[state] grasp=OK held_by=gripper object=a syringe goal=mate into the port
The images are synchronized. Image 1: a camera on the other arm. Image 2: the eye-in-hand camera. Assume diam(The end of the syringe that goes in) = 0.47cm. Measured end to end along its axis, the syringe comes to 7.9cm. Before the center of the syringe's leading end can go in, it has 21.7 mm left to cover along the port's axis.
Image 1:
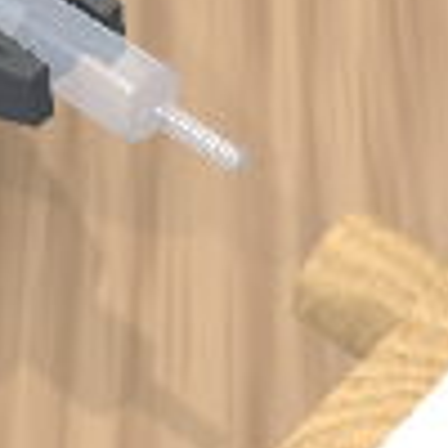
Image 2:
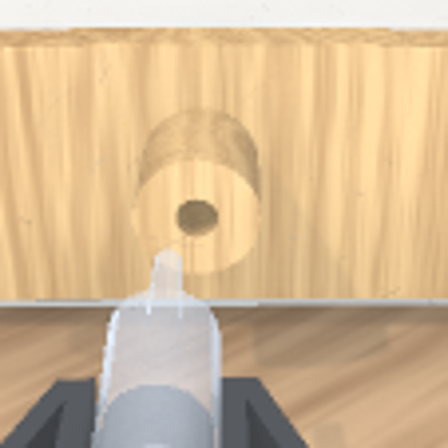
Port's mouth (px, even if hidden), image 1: (333, 263)
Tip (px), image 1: (240, 163)
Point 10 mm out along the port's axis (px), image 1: (283, 229)
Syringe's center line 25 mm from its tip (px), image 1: (123, 87)
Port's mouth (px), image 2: (196, 218)
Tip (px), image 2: (168, 261)
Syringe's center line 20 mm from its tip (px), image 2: (163, 339)
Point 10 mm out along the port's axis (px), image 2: (194, 248)
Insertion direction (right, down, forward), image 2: [-0.03, -0.52, 0.85]
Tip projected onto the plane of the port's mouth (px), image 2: (175, 194)
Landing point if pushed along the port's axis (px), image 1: (347, 234)
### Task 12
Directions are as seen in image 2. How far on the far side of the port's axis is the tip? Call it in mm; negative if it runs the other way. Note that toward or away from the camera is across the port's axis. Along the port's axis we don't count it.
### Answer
-3.9
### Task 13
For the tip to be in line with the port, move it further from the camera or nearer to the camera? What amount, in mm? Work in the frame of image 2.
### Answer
Further, 3.9 mm
